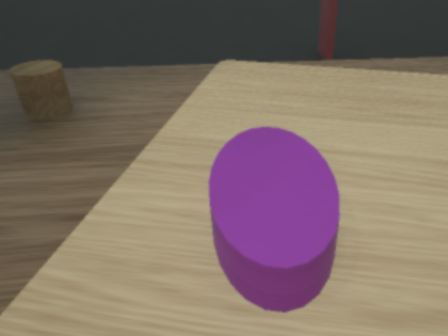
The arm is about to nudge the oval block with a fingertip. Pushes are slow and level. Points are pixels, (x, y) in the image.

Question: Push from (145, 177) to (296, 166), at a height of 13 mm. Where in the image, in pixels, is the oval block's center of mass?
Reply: (272, 201)

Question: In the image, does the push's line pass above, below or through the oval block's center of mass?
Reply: Above it

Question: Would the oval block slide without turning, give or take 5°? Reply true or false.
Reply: false
